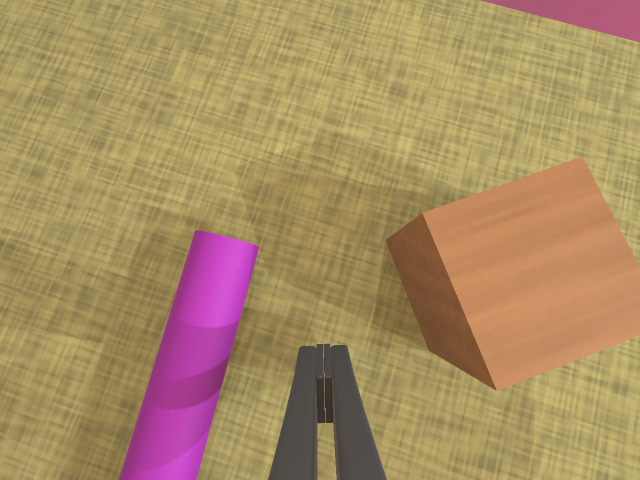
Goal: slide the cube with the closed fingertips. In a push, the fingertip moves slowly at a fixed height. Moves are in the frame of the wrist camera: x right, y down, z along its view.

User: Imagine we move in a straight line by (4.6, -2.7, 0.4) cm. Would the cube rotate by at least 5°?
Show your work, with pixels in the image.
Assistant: The push goes from (323, 363) to (437, 291).
In the image, it goes mostly right.
The center of mass is at (491, 271). Projected to the push's height, it's at (467, 273).
The push's line passes through the center of mass.
Pushing right, through the center of mass, slides it with almost no turn.
Answer: No
